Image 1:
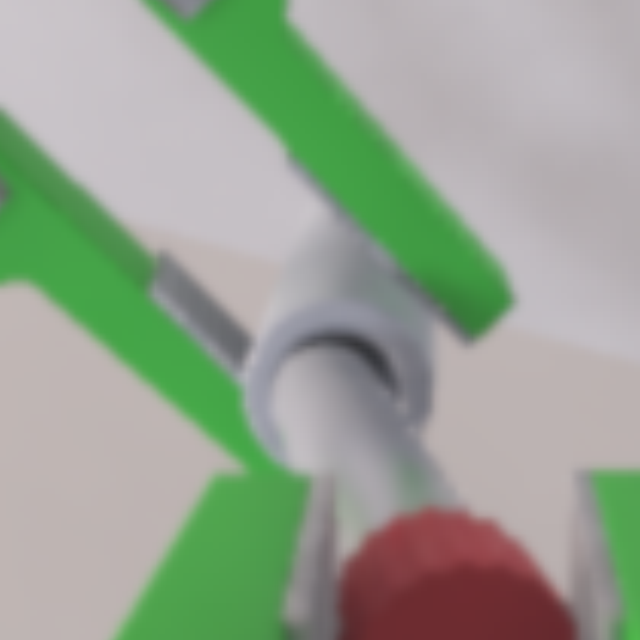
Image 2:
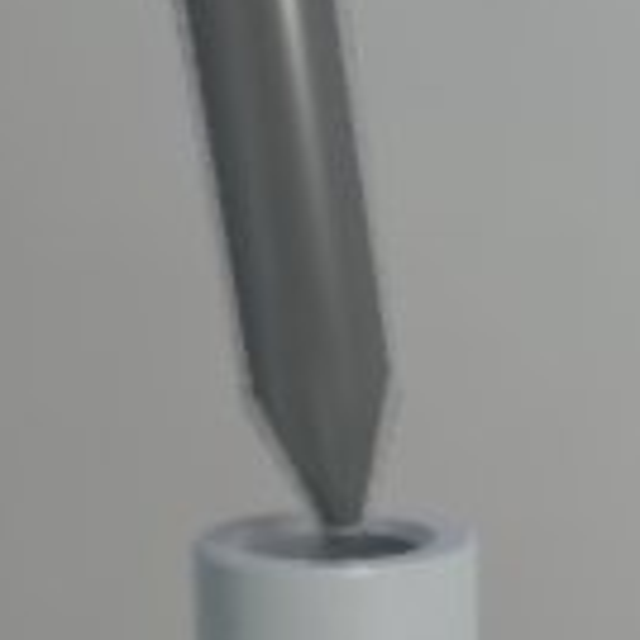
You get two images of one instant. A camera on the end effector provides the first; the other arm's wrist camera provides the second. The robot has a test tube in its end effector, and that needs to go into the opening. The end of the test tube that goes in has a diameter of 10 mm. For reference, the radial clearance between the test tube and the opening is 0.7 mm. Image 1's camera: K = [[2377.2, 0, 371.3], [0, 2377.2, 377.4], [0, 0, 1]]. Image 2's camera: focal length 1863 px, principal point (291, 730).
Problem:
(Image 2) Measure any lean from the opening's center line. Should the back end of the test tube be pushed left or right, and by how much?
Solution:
Right, 8°

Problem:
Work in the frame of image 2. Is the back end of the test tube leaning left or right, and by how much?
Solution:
Left, 8°

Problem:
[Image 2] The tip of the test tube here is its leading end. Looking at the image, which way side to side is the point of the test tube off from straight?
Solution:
Right

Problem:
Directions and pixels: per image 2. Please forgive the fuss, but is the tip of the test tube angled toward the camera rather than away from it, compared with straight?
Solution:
Yes

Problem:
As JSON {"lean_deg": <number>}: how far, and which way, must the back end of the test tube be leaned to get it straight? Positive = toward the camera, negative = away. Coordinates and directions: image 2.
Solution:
{"lean_deg": 2}

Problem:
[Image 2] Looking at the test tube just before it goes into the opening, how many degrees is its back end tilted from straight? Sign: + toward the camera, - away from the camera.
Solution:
-2°

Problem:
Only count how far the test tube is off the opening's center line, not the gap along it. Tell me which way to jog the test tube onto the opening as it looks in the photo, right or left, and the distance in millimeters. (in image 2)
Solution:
Left, 0.9 millimeters

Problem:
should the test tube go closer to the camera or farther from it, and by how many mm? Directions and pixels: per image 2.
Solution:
farther from the camera, 1.9 mm

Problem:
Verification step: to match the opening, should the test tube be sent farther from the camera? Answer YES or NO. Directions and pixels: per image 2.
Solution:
YES
